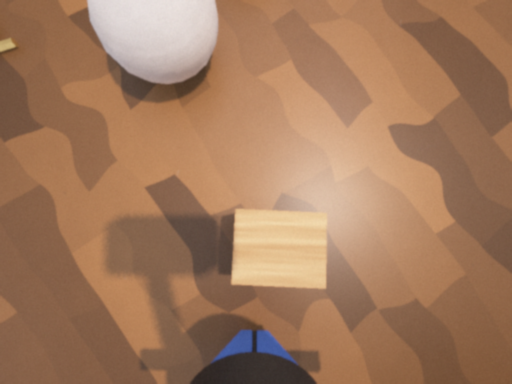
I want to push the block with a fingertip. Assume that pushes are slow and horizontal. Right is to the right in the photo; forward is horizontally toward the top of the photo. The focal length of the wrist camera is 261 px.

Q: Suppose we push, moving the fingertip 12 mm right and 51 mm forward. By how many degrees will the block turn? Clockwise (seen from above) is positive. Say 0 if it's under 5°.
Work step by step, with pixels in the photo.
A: The push goes from (254, 338) to (273, 255).
In the photo, it goes mostly up.
The center of mass is at (276, 244).
The push's line passes through the center of mass.
Pushing up, through the center of mass, slides it with almost no turn.
Answer: 0

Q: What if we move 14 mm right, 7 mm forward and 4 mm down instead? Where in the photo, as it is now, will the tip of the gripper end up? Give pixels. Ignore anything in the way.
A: (275, 324)

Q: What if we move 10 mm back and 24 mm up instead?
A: (254, 377)

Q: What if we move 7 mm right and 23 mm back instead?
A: (265, 377)
